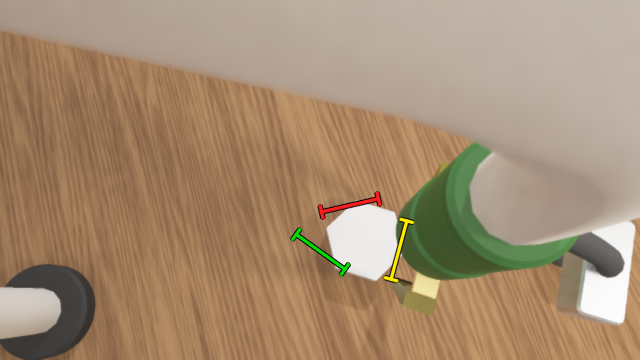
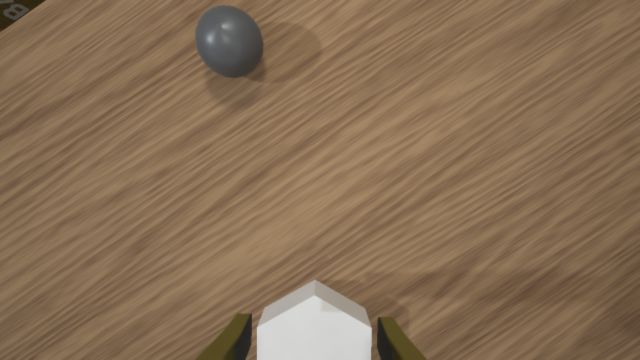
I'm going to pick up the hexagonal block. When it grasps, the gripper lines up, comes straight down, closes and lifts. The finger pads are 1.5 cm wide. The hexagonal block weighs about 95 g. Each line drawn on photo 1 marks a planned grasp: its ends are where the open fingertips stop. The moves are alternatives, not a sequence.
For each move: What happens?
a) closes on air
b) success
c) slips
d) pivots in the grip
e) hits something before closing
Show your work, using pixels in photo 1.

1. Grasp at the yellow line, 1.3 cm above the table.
Open fingertips: [391, 279] and [406, 220]
Way in: clear.
The fingers overlap it by 1.1 cm from their tips.
They meet a corner or a slope.
That's too steep for friction to hold.
Answer: c

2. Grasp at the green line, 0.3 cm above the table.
Open fingertips: [296, 234] and [344, 269]
Way in: a finger hits the hexagonal block at [350, 261].
Answer: e
